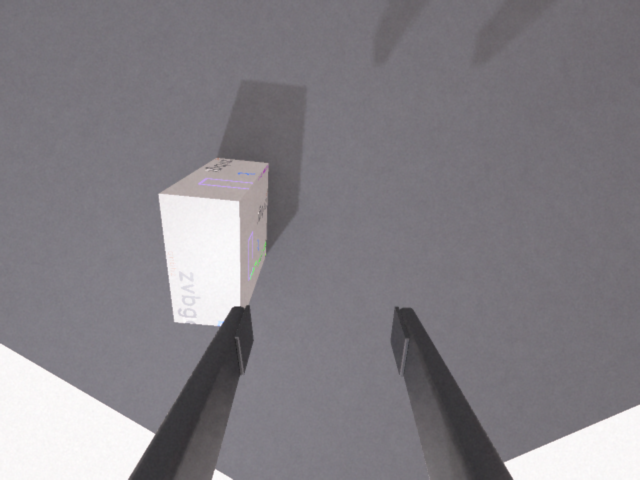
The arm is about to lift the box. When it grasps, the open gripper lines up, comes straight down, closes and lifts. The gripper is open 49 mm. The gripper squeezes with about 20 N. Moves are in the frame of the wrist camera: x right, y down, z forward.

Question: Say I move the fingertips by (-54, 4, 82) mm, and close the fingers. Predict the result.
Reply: A finger hits the box on the way in.
